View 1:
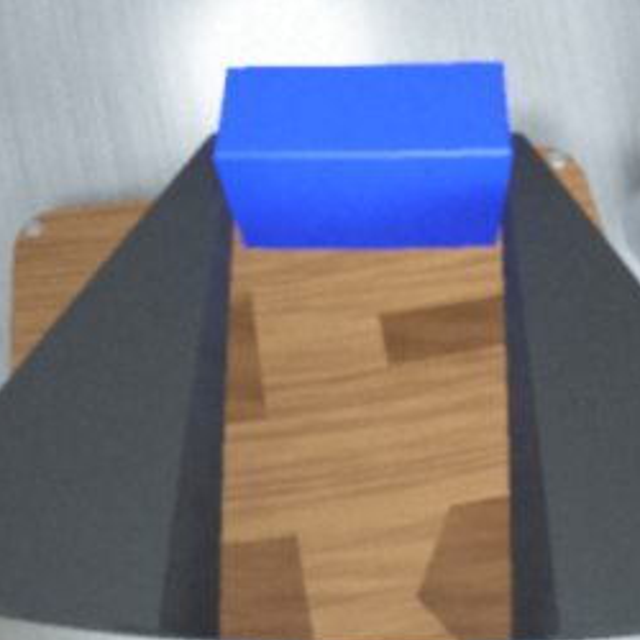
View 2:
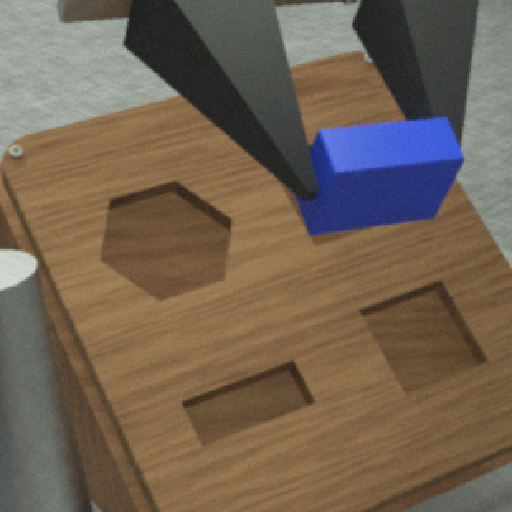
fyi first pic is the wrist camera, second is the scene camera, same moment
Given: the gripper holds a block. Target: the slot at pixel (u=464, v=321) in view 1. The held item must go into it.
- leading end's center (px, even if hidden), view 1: (370, 208)
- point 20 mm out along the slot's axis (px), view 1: (471, 283)
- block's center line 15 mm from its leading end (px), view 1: (366, 155)
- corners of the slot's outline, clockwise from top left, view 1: (376, 304), (536, 276), (553, 335), (388, 366)
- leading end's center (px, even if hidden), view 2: (364, 206)
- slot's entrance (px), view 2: (249, 402)
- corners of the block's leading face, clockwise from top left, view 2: (295, 194), (415, 179), (431, 218), (310, 234)
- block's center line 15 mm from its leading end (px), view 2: (380, 172)
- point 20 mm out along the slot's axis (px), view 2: (263, 370)
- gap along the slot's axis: 77 mm
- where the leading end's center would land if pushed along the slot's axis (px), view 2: (298, 347)
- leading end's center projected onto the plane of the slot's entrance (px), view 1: (375, 382)
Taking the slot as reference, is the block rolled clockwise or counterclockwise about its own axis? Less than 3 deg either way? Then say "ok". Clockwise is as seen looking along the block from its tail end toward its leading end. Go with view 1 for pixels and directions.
clockwise
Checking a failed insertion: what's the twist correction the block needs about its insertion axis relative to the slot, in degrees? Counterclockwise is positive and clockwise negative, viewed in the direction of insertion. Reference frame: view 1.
10°
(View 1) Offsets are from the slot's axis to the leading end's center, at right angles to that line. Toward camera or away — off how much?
16 mm toward the camera.
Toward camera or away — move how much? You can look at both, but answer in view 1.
16 mm away from the camera.
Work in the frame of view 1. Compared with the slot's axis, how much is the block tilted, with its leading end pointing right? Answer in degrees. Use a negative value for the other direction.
1
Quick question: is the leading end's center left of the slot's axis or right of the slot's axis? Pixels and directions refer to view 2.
right
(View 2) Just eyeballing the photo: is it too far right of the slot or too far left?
It's too far right.
